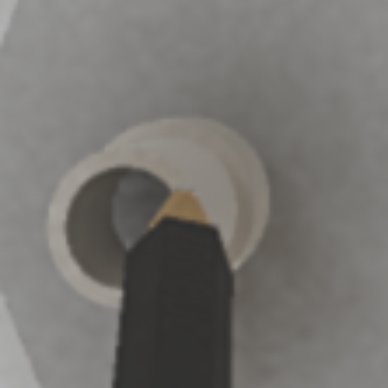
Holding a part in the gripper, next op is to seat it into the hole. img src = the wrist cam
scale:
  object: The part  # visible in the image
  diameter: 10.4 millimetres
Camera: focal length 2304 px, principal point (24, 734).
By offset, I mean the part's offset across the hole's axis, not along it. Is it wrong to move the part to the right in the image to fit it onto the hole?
Yes
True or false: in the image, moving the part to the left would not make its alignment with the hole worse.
True
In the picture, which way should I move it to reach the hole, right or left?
left
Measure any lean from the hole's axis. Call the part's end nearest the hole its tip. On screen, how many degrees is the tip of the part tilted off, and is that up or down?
18°, up
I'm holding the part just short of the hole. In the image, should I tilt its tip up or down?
Down
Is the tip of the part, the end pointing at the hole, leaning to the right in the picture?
No
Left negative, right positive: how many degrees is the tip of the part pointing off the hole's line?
-6°
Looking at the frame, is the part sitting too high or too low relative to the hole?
Too high
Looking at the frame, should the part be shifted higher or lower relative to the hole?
Lower
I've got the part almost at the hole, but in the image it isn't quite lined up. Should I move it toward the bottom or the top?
bottom
